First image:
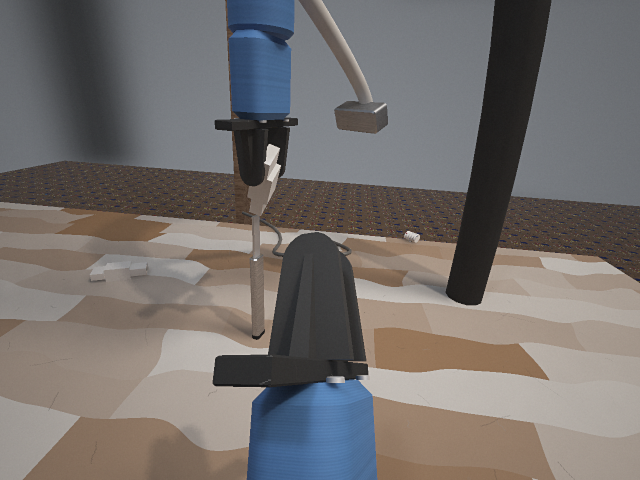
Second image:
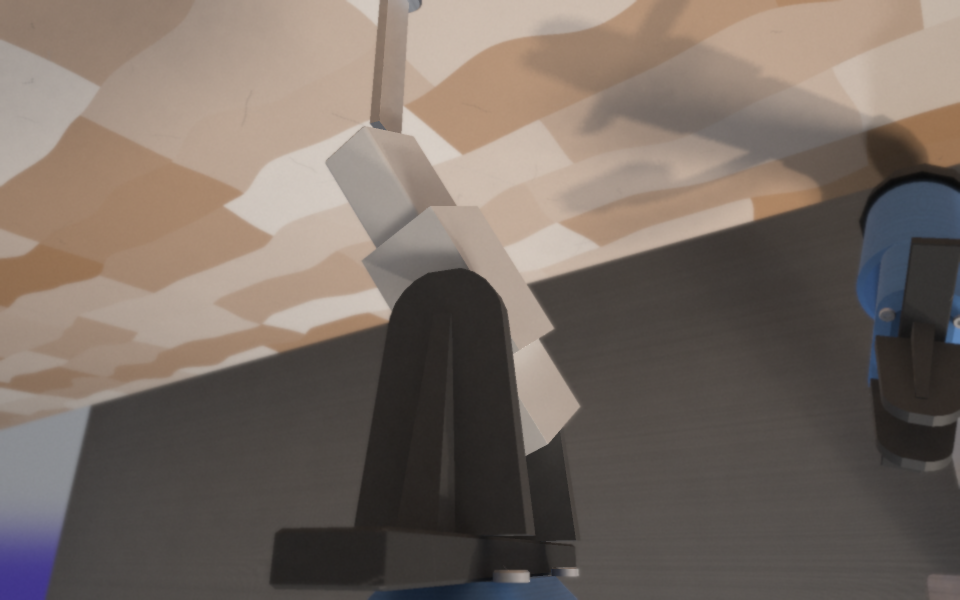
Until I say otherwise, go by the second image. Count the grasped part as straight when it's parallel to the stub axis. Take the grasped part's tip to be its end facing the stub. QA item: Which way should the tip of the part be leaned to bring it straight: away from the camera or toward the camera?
The tip should be leaned 9° away from the camera.

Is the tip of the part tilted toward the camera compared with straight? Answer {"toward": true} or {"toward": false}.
{"toward": true}

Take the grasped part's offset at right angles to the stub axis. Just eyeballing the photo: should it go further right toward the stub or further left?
It should go further right.

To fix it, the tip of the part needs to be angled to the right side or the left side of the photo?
It needs to be angled to the right side.

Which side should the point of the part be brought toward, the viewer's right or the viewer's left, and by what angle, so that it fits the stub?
The viewer's right, 34°

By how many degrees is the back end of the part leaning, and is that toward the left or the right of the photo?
34°, toward the right.

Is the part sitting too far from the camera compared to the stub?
No

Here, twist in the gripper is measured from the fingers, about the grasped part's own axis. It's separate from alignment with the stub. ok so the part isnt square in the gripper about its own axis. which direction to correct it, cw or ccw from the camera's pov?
cw

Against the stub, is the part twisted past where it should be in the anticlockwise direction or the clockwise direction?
anticlockwise
